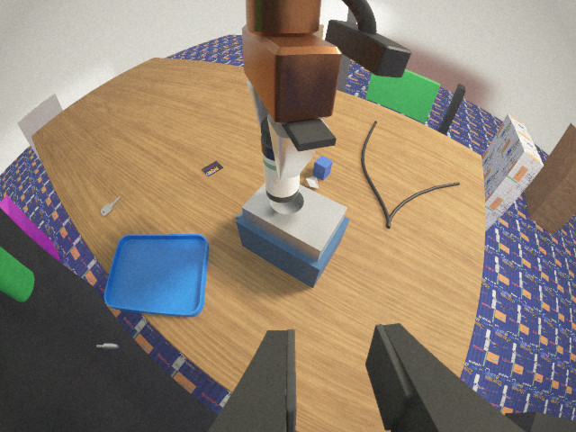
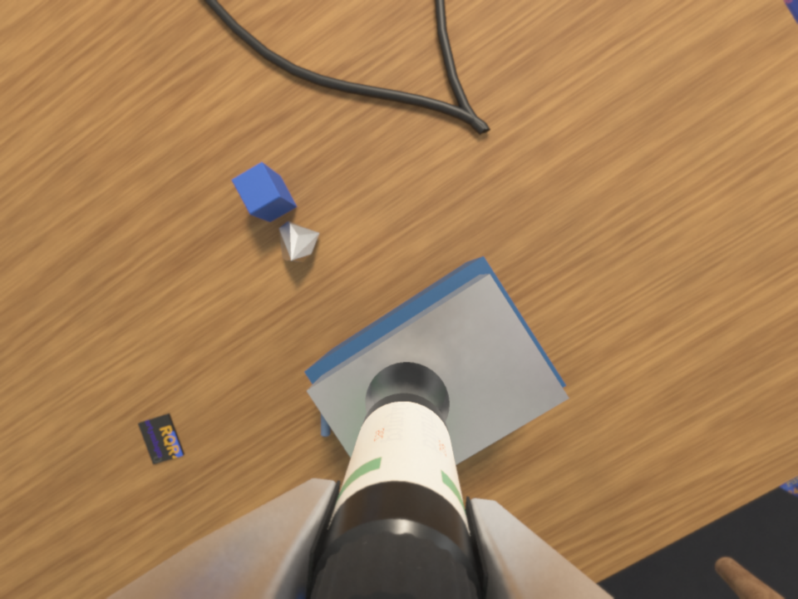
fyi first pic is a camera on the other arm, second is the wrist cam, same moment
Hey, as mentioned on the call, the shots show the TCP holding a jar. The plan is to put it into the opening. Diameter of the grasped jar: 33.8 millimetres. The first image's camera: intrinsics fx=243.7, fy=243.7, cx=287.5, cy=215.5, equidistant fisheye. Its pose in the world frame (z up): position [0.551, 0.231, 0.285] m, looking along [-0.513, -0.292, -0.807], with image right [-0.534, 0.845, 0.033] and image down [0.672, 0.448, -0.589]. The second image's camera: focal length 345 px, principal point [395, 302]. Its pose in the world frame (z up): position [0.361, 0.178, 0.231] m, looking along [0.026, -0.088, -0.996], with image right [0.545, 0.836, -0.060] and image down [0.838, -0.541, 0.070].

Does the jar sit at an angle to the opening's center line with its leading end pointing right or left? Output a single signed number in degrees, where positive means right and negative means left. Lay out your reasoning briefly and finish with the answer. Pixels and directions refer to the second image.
Leading end at [404, 432]
50 mm back along its center line: [399, 528]
If it were straight, that would be at [397, 521]
The difference has a component of 1.9 px right
At about 4.0 px/mm, that's 1.9 / 4.0 = 0.5 mm
Its back end leans asin(0.5 / 50) = 1° that way, so its leading end points left
=> -1
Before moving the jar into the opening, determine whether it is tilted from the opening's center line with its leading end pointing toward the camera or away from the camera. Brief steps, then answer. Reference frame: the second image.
If it were straight, the jar would be seen about 25° from end-on
It's seen about 27° from end-on
Its back end leans 27 - 25 = 2° away from the camera, so its leading end points toward the camera
=> Toward
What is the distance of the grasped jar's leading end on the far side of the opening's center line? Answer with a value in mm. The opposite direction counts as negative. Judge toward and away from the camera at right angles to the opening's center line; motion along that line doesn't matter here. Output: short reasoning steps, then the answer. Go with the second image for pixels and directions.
The second image: leading end at [404, 432], opening at [407, 403]
The first image: leading end at [282, 191], opening at [286, 200]
Let g be the gap along the axis, d the offset away from the second image's camera, and s the offset to the right in the second image
s ≈ -0.1 mm
In the second image it looks 11.1 mm out along the axis: 0.35 g + 0.94 d = 11.1
In the first image it looks 9.2 mm out along the axis: 0.64 g - 0.29 d - 0.71 s = 9.2
Solving: g = 16.8 mm, d = 5.6 mm
=> 5.6
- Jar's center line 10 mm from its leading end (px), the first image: [282, 184]
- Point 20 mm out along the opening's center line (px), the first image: [287, 187]
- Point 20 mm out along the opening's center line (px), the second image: [405, 422]
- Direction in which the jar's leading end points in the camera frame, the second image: [0.05, -0.10, 0.99]
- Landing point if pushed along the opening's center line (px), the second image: [405, 415]
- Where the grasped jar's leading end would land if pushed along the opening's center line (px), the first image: [282, 201]
